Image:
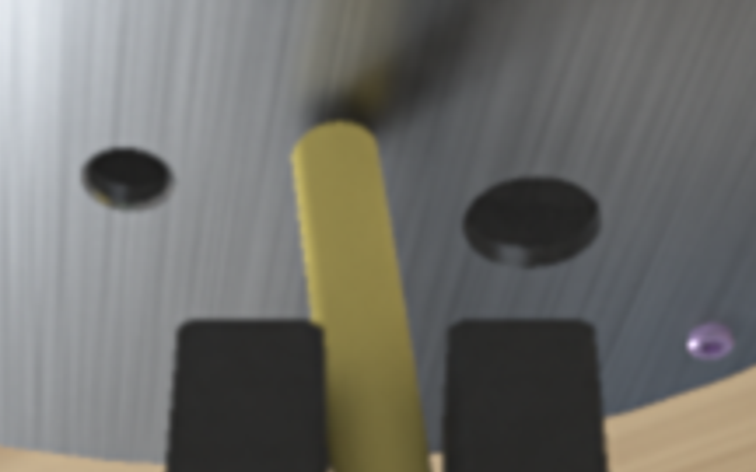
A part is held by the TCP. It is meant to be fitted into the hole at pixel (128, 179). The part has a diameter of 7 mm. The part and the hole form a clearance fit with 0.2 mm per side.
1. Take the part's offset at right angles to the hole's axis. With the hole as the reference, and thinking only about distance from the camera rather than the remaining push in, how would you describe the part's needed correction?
Further from the camera
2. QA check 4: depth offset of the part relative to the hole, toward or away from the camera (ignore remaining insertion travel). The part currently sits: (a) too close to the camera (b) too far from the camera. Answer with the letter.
a
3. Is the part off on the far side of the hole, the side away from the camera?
No
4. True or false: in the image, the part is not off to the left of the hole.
True
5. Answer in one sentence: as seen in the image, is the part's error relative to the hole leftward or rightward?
Its error is rightward.
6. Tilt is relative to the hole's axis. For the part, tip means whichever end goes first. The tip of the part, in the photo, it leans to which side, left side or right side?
left
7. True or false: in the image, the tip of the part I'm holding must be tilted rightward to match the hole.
True
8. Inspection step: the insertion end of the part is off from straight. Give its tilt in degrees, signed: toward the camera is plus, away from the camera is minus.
-4.2°
